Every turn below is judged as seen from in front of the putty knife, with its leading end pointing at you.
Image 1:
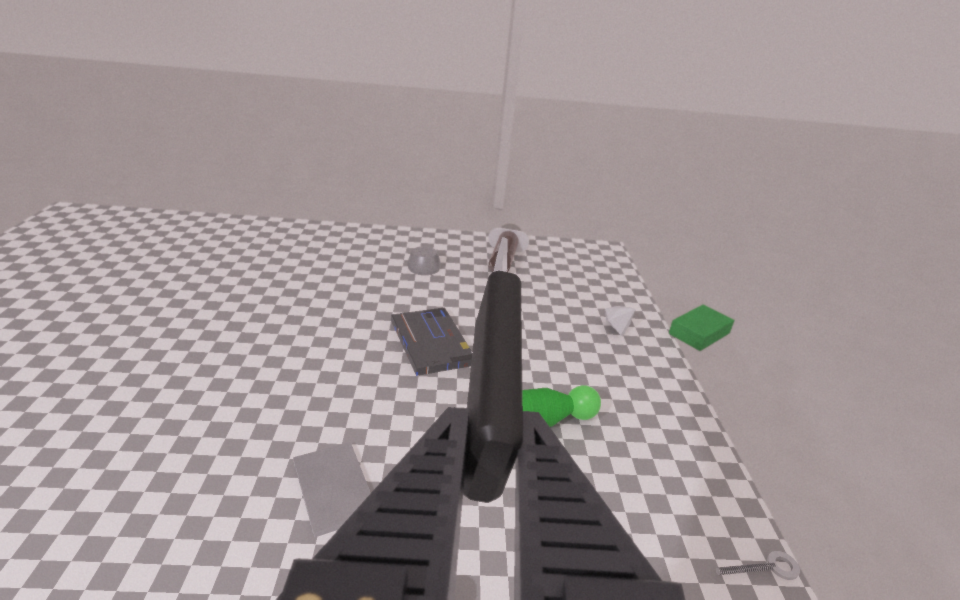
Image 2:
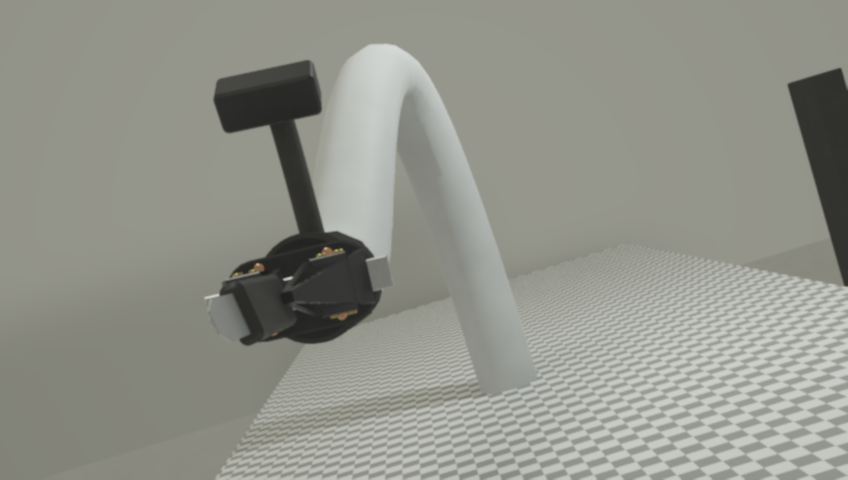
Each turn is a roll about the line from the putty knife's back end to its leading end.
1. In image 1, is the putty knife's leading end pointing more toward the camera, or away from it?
away
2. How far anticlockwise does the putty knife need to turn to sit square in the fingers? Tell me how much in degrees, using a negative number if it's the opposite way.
-12
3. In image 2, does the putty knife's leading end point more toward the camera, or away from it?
toward
